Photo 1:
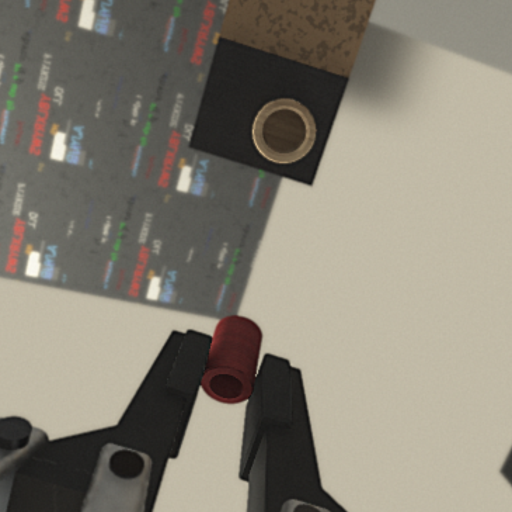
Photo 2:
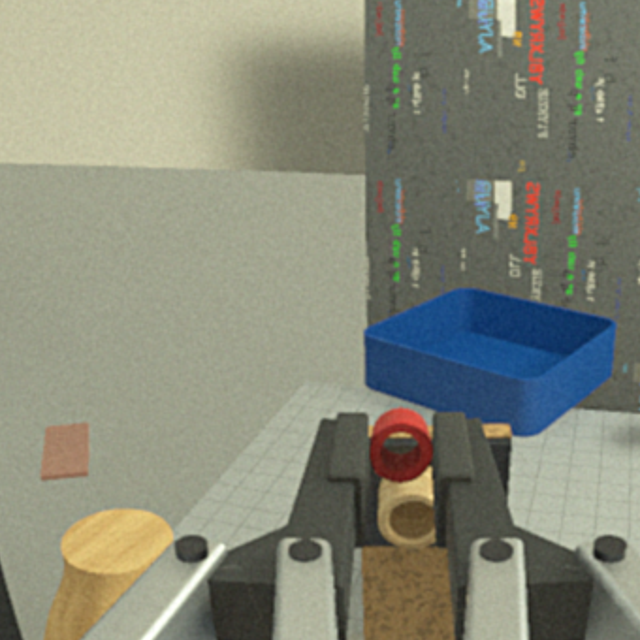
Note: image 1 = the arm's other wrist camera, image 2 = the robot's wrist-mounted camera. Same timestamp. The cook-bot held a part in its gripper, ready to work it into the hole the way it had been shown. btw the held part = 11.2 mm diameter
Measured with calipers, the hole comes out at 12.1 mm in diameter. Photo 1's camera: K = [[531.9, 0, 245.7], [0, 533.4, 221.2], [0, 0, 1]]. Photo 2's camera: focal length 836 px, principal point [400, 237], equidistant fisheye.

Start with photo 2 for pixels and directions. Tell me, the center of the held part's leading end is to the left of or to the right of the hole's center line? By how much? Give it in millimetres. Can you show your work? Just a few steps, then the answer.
Leading end at [400, 436], hole at [412, 522]
Gap along the axis ≈ 35.6 mm
Pushed straight in, it lands at [400, 363]
Its miss has a component of 10.0 px left
Scale that way ≈ 4.14 px/mm
Offset = 10.0 / 4.14 = 2.4 mm
So: Left, 2.4 mm
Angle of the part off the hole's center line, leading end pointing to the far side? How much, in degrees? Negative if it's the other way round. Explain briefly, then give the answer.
If it were straight, the part would be seen about 28° from end-on
It's seen about 11° from end-on
Its rear end leans 28 - 11 = 17° to the near side, so its leading end points to the far side
So: +17
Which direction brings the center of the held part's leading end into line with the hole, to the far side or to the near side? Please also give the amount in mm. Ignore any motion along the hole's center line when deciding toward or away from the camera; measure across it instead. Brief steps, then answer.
Leading end at [400, 436], hole at [412, 522]
Gap along the axis ≈ 35.6 mm
Pushed straight in, it lands at [400, 363]
Its miss has a component of 158.7 px to the near side
Scale that way ≈ 3.58 px/mm
Offset = 158.7 / 3.58 = 44.3 mm
So: Far side, 44.3 mm
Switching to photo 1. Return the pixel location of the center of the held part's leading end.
[238, 334]
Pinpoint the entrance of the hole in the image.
[284, 131]
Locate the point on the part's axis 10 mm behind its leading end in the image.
[231, 366]
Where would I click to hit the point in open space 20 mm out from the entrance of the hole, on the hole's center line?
[285, 138]
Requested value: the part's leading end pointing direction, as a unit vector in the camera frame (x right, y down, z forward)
[0.15, -0.51, 0.85]
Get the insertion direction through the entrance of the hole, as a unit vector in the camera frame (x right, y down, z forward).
[0.06, -0.24, 0.97]
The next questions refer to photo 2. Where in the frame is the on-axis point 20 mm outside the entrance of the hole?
[413, 569]
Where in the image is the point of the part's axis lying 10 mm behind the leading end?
[400, 446]
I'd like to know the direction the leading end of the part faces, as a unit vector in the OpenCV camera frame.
[0.00, 0.05, 1.00]
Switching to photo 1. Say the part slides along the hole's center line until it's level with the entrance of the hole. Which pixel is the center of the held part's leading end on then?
[247, 280]
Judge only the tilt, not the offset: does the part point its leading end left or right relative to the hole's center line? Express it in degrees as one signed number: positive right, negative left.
+5
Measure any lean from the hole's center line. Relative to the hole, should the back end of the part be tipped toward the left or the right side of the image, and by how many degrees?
Toward the right side, 5 degrees
